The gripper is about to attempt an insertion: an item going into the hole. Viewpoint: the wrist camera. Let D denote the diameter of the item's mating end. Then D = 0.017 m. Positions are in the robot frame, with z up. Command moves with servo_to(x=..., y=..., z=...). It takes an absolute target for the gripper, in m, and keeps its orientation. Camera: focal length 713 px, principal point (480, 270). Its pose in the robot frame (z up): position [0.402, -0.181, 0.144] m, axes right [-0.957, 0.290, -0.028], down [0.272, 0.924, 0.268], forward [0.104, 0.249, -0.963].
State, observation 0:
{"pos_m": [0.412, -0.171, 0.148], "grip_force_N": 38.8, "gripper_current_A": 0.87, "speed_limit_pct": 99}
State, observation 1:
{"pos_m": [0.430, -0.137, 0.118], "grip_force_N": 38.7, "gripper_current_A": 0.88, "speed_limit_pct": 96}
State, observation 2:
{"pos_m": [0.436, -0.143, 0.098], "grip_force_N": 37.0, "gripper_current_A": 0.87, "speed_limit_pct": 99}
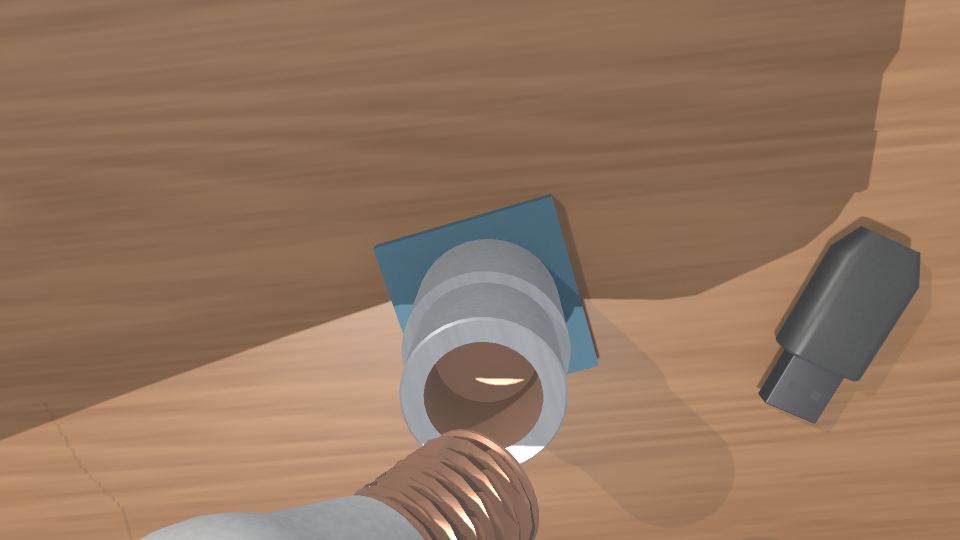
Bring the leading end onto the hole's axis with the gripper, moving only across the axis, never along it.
servo_to(x=0.436, y=-0.143, z=0.098)
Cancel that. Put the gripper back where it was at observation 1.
servo_to(x=0.430, y=-0.137, z=0.118)
